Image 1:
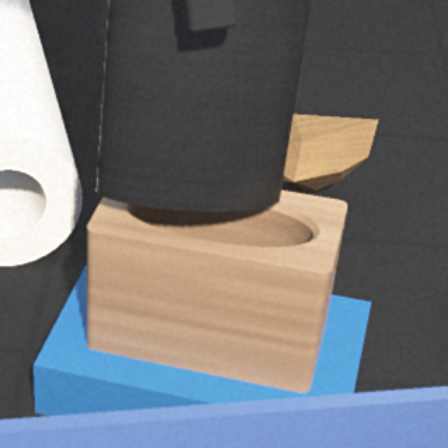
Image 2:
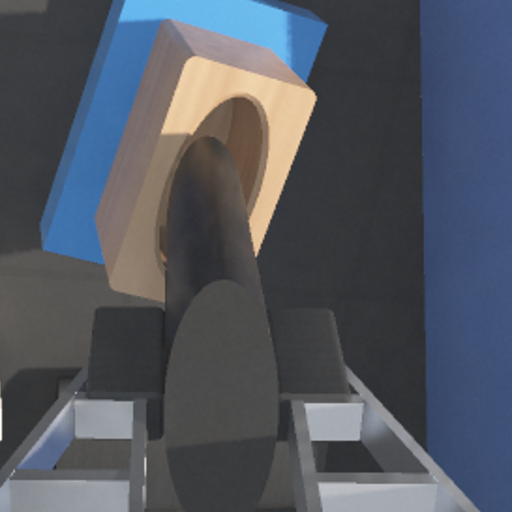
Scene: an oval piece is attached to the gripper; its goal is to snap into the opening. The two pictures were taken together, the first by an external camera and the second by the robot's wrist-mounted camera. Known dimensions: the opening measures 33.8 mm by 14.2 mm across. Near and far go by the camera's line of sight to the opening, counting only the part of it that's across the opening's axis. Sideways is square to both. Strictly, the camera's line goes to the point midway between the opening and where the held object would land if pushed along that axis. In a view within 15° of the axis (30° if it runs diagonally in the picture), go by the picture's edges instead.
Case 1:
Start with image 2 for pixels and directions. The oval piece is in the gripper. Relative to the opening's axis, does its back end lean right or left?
Left

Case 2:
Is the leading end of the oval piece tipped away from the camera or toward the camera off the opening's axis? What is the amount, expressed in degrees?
Away, 7°

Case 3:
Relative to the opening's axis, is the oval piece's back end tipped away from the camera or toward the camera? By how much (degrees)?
Toward, 7°

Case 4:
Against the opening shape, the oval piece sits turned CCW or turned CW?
CCW

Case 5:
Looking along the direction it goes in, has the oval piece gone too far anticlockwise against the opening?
Yes

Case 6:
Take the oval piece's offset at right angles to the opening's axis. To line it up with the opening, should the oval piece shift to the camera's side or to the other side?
the camera's side

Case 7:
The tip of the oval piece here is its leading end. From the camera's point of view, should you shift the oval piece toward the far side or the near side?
The near side
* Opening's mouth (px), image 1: [218, 215]
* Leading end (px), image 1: [188, 195]
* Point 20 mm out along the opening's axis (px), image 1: [228, 115]
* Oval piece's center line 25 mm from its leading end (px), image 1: [203, 56]
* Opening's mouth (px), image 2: [211, 191]
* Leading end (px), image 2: [205, 231]
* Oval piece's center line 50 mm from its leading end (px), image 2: [218, 380]
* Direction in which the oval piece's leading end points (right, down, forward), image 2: [0.00, -0.24, 0.97]
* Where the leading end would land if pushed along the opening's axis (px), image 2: [201, 222]
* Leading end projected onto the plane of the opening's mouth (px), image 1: [187, 211]
